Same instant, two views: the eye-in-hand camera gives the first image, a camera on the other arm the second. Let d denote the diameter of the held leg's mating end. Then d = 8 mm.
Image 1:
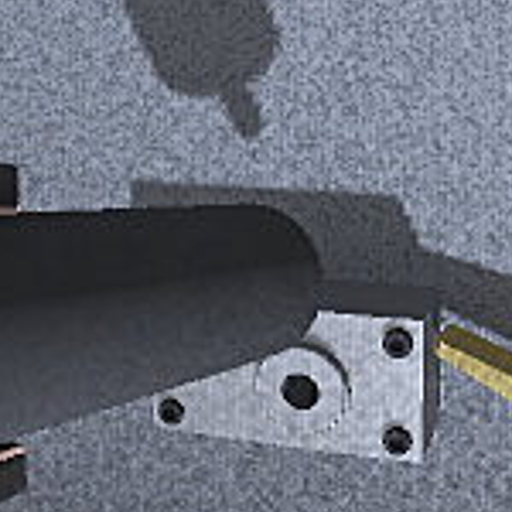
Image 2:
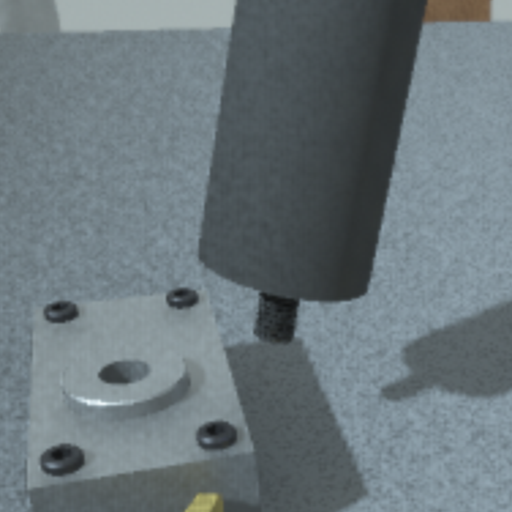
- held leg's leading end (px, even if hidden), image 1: (275, 276)
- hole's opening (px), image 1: (299, 391)
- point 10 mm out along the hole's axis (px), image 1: (285, 410)
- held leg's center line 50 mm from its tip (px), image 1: (166, 296)
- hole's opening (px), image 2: (124, 372)
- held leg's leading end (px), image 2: (272, 336)
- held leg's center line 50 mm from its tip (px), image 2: (320, 69)
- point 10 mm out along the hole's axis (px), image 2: (115, 322)
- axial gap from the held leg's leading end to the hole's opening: 1.1 mm
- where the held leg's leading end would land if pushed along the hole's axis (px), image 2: (273, 341)
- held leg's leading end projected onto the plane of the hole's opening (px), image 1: (277, 275)
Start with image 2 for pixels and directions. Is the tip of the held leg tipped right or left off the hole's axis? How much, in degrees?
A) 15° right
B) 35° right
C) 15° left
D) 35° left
C
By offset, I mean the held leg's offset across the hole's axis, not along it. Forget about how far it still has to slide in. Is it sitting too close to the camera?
No
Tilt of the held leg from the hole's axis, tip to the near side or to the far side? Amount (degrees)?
near side, 4°
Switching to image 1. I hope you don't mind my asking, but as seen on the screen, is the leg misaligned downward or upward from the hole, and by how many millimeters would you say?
Upward, 28.0 mm
